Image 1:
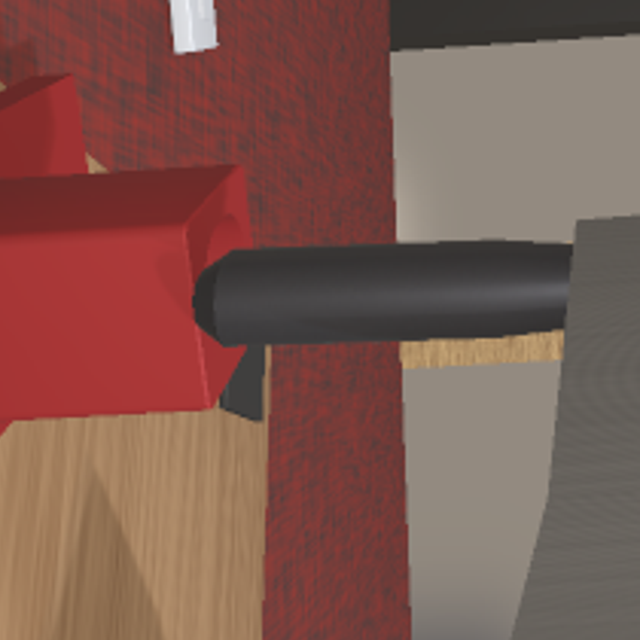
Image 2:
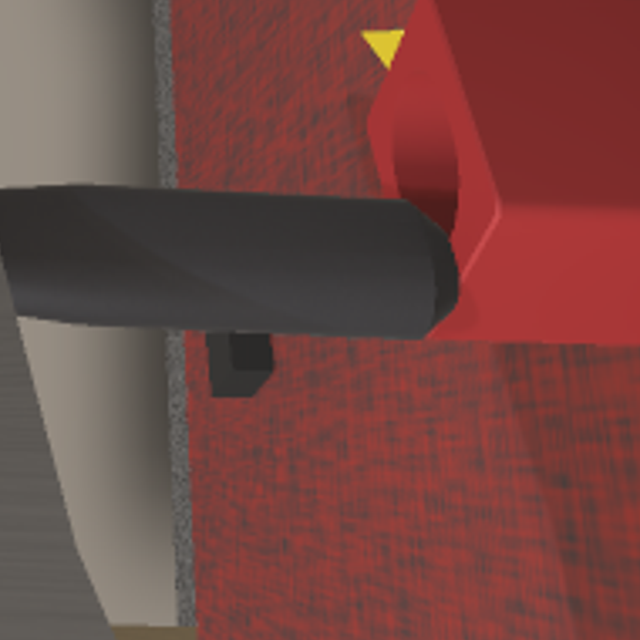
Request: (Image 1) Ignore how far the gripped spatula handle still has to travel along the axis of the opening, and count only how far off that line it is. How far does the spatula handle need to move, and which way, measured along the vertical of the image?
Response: 2.6 mm toward the top

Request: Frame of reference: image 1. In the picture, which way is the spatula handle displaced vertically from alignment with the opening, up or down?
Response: Down

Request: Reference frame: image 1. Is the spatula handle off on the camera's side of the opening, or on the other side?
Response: the camera's side

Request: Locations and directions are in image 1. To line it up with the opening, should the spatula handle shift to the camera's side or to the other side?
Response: the other side
